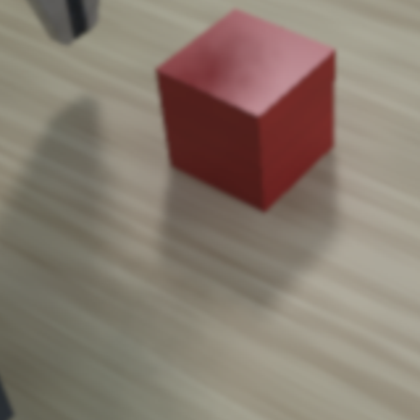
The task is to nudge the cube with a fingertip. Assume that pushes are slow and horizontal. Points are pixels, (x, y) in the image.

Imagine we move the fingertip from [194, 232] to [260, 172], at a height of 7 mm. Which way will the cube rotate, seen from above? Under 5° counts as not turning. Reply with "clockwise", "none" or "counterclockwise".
counterclockwise
